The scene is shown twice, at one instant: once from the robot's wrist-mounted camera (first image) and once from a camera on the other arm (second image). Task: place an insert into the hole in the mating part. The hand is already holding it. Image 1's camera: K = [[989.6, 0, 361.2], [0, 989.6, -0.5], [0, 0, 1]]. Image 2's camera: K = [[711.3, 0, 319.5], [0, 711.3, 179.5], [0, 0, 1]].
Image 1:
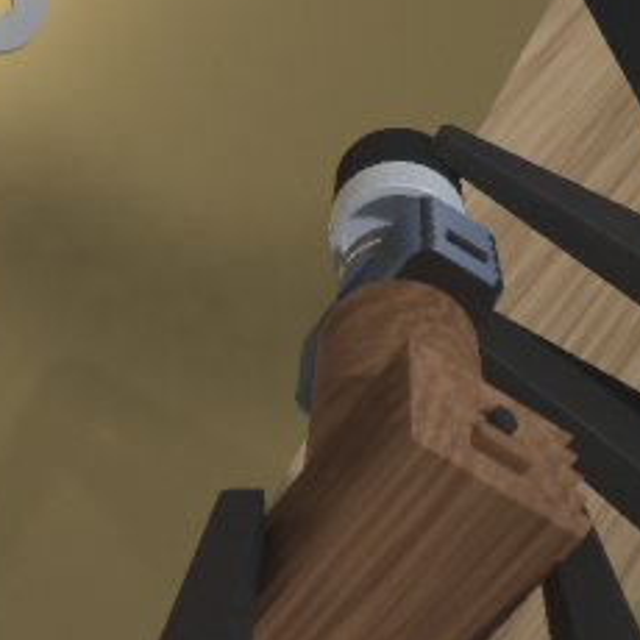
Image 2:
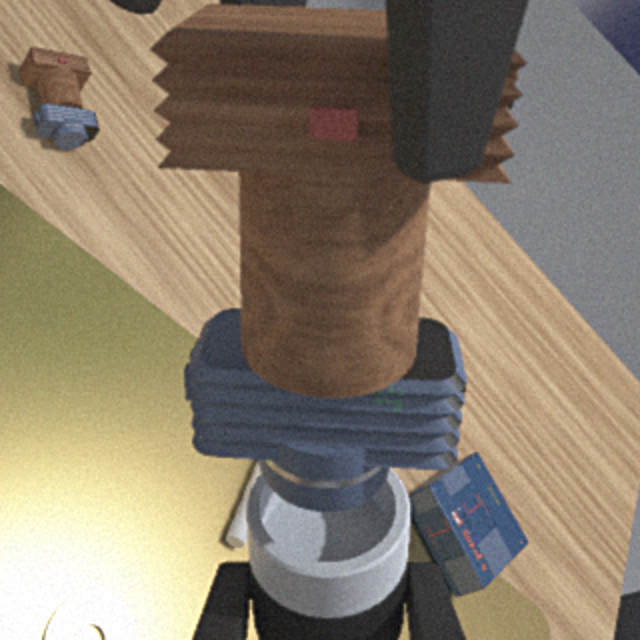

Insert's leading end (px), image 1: (396, 273)
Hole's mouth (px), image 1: (398, 247)
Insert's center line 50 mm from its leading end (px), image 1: (399, 494)
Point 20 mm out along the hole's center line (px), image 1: (399, 316)
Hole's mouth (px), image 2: (328, 502)
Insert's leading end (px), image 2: (324, 462)
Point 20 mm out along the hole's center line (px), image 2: (327, 397)
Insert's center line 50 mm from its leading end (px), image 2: (335, 144)
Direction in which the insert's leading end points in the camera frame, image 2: [-0.03, 0.93, 0.37]
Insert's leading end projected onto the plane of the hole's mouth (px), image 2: (324, 501)
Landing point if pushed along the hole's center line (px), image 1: (396, 248)

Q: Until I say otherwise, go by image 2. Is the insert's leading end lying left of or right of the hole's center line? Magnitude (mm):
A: Left, 1 mm

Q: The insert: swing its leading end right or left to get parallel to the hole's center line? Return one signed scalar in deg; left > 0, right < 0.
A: -2

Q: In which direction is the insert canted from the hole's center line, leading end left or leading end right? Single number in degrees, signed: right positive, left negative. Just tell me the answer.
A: -2

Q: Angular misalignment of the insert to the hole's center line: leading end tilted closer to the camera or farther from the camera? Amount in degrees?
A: Closer, 1°

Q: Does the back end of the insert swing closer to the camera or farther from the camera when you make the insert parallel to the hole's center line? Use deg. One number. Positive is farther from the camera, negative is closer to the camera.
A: -1

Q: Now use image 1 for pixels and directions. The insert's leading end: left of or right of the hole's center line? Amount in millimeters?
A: 0 mm

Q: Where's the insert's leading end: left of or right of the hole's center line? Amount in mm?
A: 0 mm
